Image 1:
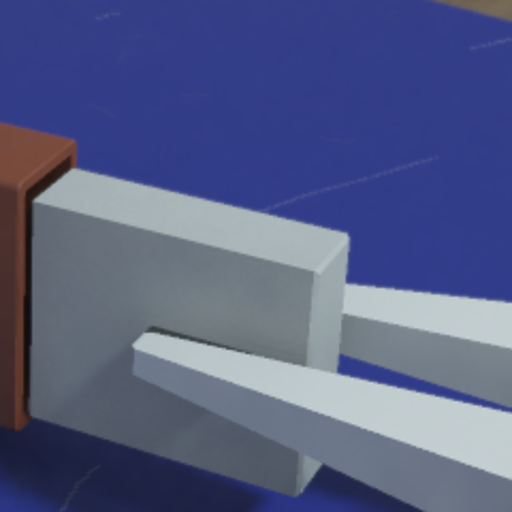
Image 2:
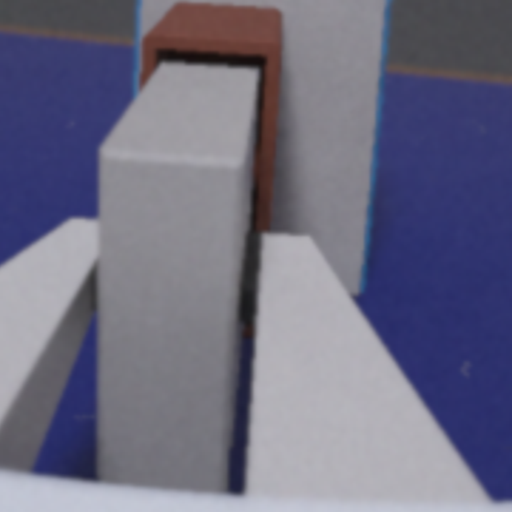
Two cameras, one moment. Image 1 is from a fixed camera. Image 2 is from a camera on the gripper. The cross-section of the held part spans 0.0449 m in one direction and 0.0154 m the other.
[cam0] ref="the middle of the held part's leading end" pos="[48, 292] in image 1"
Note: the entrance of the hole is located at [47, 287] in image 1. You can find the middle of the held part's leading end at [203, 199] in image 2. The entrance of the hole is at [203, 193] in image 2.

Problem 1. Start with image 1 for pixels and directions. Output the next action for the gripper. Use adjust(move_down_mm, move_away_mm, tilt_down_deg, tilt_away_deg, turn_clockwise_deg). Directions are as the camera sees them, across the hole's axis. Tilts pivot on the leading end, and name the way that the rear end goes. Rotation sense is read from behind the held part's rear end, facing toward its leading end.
adjust(-0.8, -0.6, 0, 0, 0)
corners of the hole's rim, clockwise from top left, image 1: [25, 191], [72, 153], [66, 375], [22, 419]
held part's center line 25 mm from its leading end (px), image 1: [171, 326]
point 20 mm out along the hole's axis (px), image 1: [145, 314]
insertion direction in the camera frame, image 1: [-0.87, -0.22, 0.45]
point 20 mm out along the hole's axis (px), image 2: [192, 235]
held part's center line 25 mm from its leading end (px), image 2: [188, 255]
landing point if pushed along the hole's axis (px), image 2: [203, 199]
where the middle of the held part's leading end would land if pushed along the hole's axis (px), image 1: [47, 292]
